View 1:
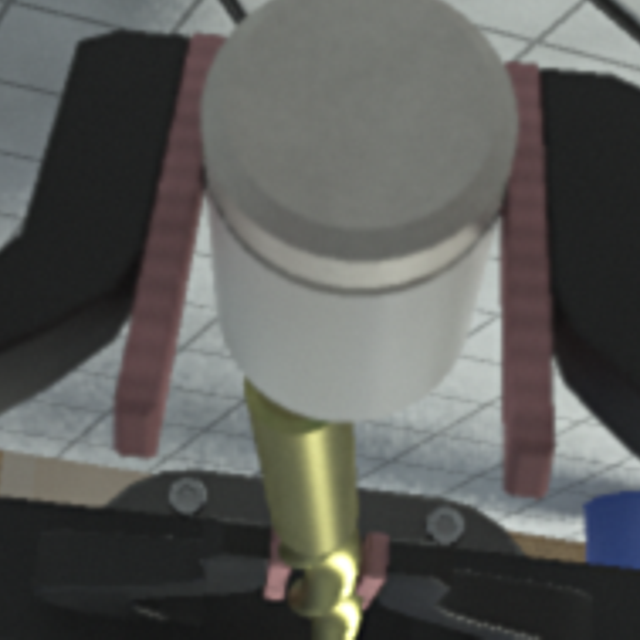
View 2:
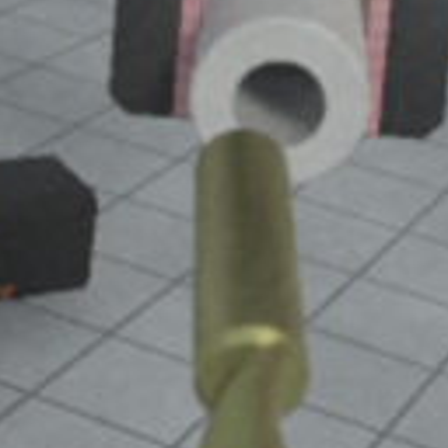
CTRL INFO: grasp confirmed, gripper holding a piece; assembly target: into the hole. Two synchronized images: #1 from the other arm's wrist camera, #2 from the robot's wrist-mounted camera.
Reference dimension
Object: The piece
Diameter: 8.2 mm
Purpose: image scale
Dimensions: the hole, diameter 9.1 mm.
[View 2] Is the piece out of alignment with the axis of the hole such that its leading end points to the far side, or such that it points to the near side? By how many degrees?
1 degree to the near side

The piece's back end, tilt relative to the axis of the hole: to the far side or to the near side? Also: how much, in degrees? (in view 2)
1 degree to the far side

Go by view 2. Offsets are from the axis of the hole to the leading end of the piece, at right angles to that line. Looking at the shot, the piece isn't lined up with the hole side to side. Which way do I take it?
Right

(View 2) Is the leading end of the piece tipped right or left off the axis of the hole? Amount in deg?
3 degrees left

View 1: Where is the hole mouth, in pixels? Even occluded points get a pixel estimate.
(344, 294)

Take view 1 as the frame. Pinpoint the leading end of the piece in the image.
(296, 376)

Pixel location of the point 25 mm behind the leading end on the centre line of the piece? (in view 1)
(309, 472)

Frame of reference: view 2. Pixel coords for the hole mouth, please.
(279, 105)

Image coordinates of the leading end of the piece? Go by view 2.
(241, 167)

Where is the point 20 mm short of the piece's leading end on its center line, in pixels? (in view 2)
(246, 270)

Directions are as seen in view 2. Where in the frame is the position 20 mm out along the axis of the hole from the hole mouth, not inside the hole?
(275, 187)

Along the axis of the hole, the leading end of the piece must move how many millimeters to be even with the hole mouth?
17 mm

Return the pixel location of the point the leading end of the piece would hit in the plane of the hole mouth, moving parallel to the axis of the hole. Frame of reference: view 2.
(247, 100)

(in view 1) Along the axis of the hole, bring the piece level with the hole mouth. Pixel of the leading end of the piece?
(298, 292)
